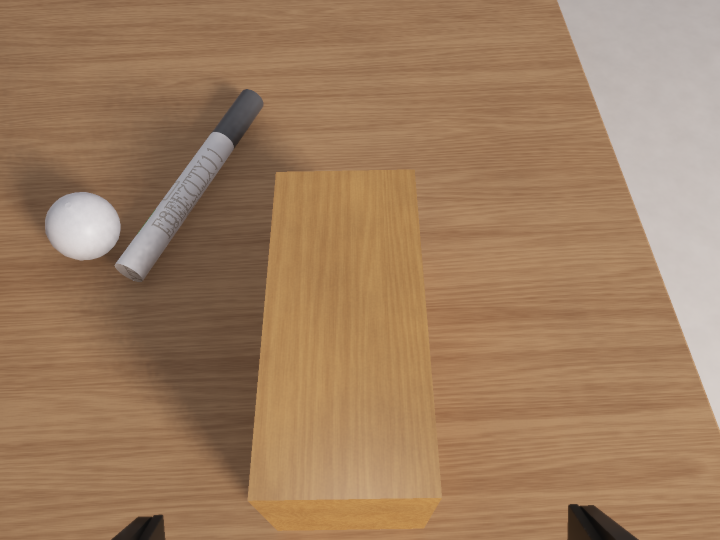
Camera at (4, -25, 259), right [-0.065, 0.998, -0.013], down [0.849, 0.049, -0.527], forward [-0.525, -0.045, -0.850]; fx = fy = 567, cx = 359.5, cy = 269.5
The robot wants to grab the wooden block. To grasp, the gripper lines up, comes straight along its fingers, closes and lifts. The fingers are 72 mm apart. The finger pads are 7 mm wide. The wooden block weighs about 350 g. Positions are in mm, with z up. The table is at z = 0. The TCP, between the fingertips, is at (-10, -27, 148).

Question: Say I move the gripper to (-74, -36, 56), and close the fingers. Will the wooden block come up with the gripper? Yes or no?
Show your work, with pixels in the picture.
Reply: Open fingertips: (257, 378) and (448, 373)
Their height above the table: 56 mm
Way in: clear.
The fingers overlap it by 21 mm from their tips.
Width at the pads: 60 mm
Once gripped, the pads press on it head-on.
Weight: about 350 g
Center of mass: (347, 345)
The pads can hold that.
Answer: Yes
